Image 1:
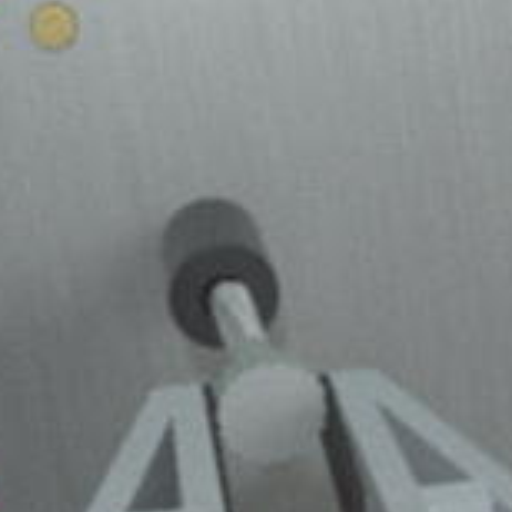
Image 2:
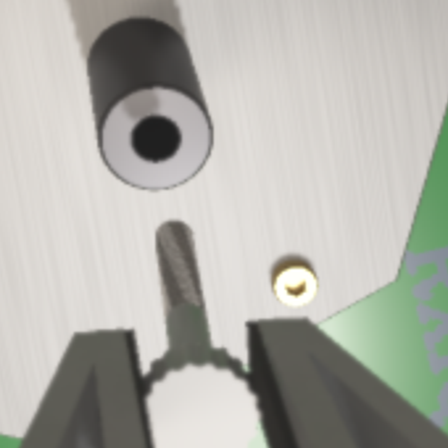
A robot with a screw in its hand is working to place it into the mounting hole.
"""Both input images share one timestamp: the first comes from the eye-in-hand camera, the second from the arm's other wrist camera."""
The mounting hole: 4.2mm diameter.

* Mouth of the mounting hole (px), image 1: x=224, y=298
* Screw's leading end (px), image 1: x=229, y=298
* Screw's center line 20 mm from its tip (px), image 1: x=265, y=395
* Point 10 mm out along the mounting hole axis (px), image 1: x=234, y=338
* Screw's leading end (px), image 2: x=173, y=236
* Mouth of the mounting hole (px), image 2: x=155, y=138
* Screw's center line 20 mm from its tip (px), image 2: x=196, y=388
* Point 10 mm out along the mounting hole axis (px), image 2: x=168, y=195
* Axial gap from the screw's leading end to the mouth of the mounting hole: 10.0 mm
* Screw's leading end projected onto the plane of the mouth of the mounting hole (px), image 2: x=160, y=177
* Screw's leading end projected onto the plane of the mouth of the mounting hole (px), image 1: x=220, y=261

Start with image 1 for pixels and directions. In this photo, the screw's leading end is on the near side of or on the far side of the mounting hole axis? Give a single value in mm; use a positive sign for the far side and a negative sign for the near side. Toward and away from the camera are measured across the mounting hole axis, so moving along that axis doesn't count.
-3.4

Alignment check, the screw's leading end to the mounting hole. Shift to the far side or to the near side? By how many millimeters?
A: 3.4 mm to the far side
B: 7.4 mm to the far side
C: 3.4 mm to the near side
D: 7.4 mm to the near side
A

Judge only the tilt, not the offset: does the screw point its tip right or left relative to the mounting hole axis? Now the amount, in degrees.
Left, 2 deg

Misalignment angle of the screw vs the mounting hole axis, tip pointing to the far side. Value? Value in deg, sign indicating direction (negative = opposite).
-1

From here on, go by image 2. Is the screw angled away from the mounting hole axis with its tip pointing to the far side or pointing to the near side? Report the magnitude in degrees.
Far side, 1 deg

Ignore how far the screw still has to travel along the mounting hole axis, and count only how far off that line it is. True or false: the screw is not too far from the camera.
False

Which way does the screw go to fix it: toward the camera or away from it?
Toward the camera, 3.4 mm.
